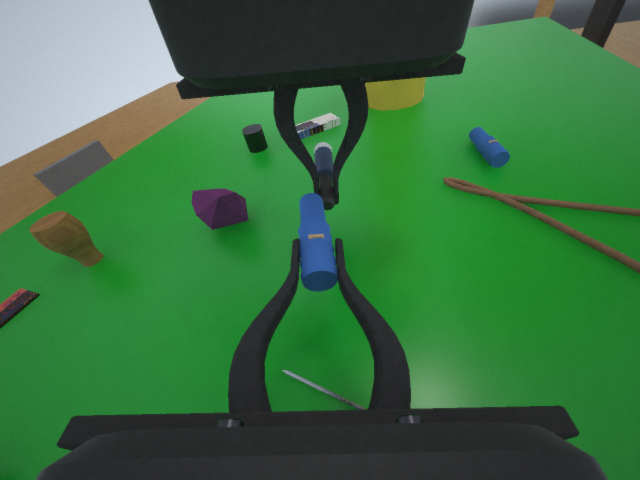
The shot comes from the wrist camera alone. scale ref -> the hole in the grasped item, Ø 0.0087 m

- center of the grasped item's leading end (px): (311, 202)
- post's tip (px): (327, 205)
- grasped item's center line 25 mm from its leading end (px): (314, 235)
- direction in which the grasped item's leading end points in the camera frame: [-0.09, -0.71, 0.69]
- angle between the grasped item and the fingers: 5°
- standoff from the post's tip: 4.1 mm
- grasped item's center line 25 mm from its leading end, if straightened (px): (311, 234)
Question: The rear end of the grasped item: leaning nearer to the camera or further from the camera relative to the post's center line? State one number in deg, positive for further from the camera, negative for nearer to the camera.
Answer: 2
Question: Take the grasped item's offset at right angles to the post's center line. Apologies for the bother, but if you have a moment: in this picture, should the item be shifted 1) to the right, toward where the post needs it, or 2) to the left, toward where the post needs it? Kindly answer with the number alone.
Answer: 1
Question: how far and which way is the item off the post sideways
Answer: 8.9 mm left
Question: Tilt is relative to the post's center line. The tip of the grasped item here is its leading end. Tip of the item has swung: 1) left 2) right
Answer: 1
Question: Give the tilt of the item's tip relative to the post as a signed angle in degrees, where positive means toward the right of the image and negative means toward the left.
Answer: -4°
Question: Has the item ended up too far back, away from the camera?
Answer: No
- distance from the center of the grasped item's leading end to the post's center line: 10.6 mm
